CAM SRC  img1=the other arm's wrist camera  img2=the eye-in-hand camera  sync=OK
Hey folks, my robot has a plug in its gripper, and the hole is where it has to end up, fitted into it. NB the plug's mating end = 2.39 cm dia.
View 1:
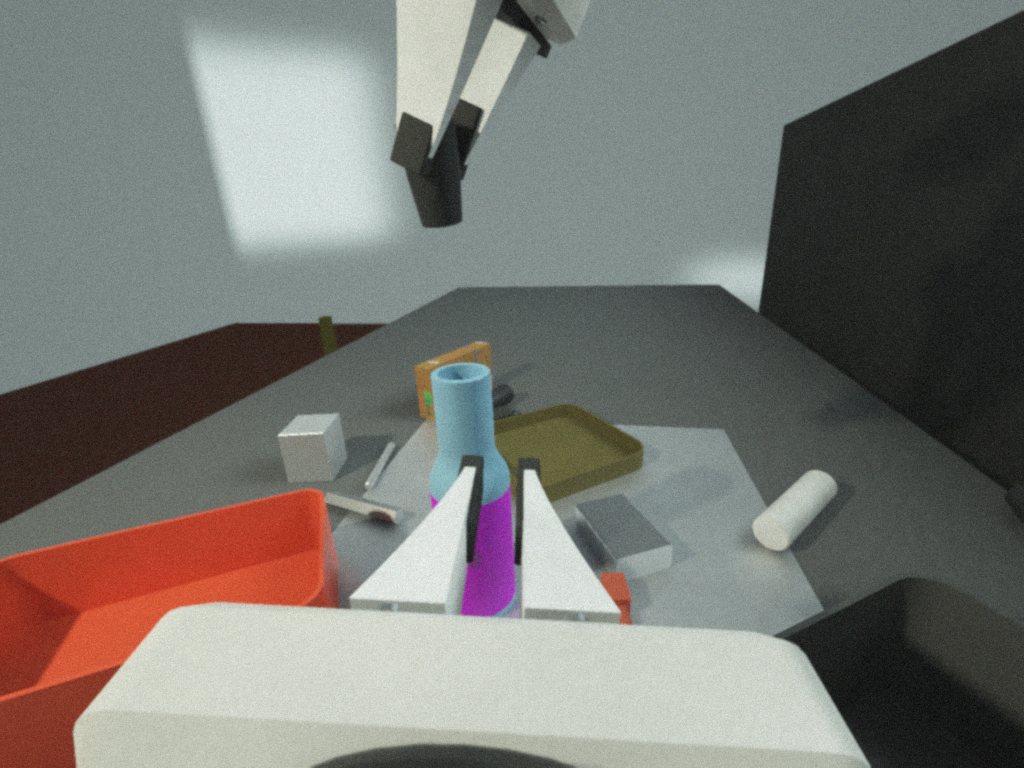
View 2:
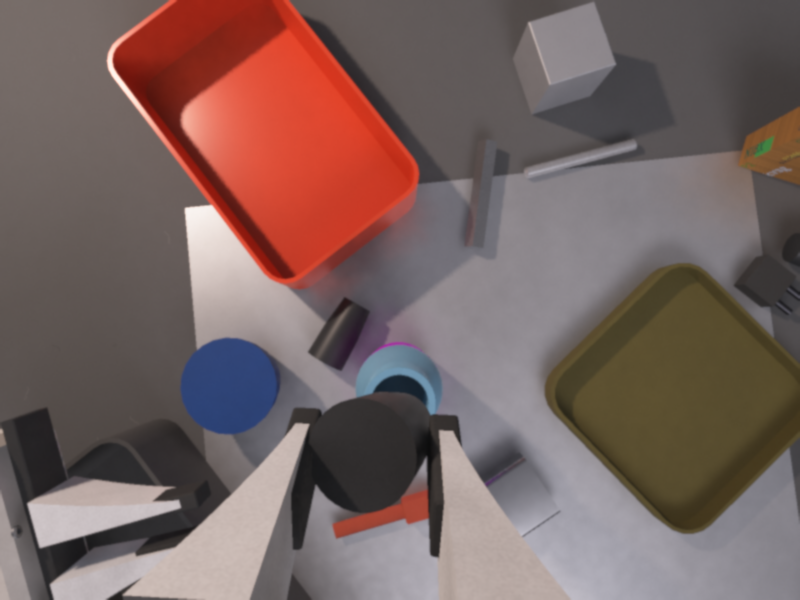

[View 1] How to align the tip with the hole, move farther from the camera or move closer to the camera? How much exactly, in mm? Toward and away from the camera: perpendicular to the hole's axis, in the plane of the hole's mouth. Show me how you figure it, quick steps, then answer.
Tip at x=442, y=222, hole at x=460, y=372
Gap along the axis ≈ 74.6 mm
Pushed straight in, it lands at x=455, y=371
Its miss has a component of 0.7 px farther from the camera
Scale that way ≈ 0.62 px/mm
Offset = 0.7 / 0.62 = 1.1 mm
Final answer: closer, 1.1 mm

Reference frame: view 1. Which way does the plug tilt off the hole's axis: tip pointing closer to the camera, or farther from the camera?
farther
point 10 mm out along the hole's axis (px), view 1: x=459, y=353
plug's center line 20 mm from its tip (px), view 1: x=434, y=177
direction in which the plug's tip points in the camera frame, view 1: [0.10, 0.85, 0.51]
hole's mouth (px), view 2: x=399, y=404
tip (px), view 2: x=400, y=425
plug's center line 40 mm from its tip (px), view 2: x=363, y=453
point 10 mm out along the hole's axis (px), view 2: x=399, y=407
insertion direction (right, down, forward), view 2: [0.01, 0.06, 1.00]
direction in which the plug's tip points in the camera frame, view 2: [0.23, 0.05, 0.97]
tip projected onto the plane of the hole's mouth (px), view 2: x=399, y=397
